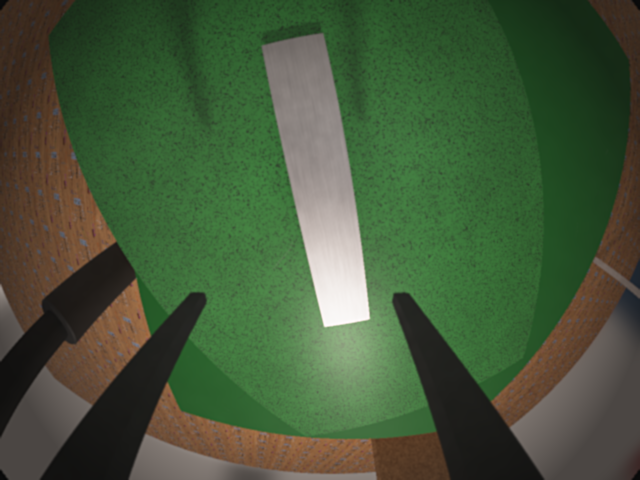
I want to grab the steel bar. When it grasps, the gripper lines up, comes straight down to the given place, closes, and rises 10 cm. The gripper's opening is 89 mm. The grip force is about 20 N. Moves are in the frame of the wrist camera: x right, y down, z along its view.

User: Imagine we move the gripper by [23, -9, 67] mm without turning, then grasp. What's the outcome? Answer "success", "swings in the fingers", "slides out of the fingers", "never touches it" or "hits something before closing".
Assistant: swings in the fingers

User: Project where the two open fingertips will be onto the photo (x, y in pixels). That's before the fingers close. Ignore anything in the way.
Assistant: [275, 265] and [396, 263]

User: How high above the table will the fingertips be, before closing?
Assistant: 6 mm

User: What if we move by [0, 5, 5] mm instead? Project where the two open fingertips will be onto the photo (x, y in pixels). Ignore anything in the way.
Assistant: [211, 304] and [389, 305]

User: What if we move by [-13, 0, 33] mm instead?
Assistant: [210, 283] and [355, 284]

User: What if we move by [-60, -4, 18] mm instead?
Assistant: [139, 276] and [270, 281]

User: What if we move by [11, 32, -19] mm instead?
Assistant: [218, 375] and [422, 372]
